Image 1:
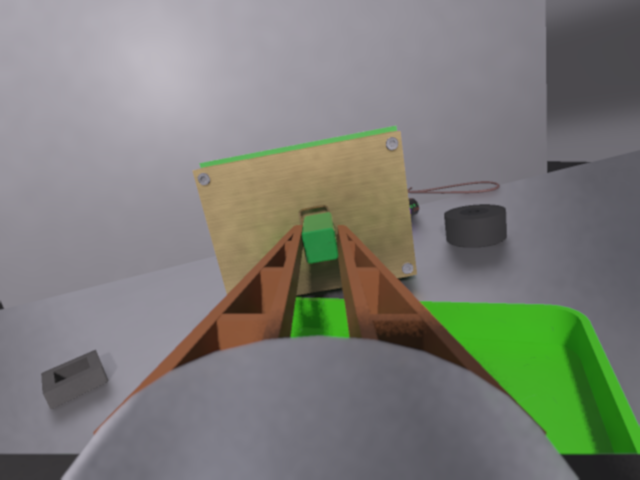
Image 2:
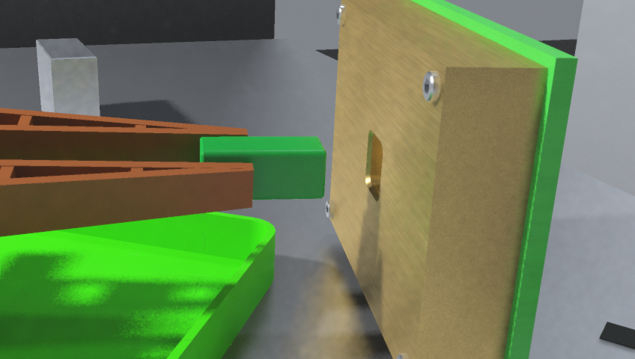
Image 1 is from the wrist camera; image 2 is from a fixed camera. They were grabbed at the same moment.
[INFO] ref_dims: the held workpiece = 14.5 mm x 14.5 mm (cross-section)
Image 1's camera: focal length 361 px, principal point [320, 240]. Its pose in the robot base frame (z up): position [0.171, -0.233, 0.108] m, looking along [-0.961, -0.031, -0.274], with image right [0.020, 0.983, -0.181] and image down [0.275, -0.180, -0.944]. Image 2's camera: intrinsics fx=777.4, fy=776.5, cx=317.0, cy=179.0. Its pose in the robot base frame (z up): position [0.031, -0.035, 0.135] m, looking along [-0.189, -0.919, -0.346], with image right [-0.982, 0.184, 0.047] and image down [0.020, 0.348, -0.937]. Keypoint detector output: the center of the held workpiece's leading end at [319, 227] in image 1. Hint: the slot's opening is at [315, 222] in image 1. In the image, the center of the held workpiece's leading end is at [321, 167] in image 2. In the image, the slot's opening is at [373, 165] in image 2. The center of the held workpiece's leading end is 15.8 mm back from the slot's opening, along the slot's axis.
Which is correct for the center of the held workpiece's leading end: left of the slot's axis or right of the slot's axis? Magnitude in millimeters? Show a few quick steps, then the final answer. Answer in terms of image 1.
Leading end at [319, 227], slot at [315, 222]
Gap along the axis ≈ 15.8 mm
Pushed straight in, it lands at [319, 220]
Its miss has a component of 4.3 px right
Scale that way ≈ 1.77 px/mm
Offset = 4.3 / 1.77 = 2.4 mm
Final answer: Right, 2.4 mm
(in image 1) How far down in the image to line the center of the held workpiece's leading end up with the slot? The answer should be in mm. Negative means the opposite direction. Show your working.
Leading end at [319, 227], slot at [315, 222]
Gap along the axis ≈ 15.8 mm
Pushed straight in, it lands at [319, 220]
Its miss has a component of 1.7 px up in the image
Scale that way ≈ 1.73 px/mm
Offset = 1.7 / 1.73 = 1.0 mm
Final answer: 1.0
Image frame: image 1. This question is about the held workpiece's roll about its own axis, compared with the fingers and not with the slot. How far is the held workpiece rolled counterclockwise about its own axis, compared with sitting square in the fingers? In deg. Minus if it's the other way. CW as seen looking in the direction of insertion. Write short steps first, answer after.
Across its leading end, its midline runs from [307, 229] to [332, 225]
Square in the fingers, that would run from [307, 227] to [332, 227]
So it's rolled about 10° counterclockwise
Final answer: 10
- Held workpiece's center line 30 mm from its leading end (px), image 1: [319, 243]
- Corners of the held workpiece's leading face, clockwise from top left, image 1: [305, 217], [330, 212], [334, 237], [309, 241]
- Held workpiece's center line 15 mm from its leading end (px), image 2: [268, 167]
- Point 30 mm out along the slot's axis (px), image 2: [270, 166]
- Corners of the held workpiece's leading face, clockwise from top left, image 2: [318, 137], [326, 152], [324, 197], [316, 180]
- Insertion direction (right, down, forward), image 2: [0.99, -0.01, 0.17]
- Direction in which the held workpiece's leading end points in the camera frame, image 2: [0.99, -0.01, 0.17]
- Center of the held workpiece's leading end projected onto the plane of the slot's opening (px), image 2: [375, 166]
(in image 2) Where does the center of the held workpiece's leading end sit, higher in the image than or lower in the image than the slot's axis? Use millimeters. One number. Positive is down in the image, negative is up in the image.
0.4
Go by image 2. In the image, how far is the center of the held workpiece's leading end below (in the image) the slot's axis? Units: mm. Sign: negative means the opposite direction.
0.4
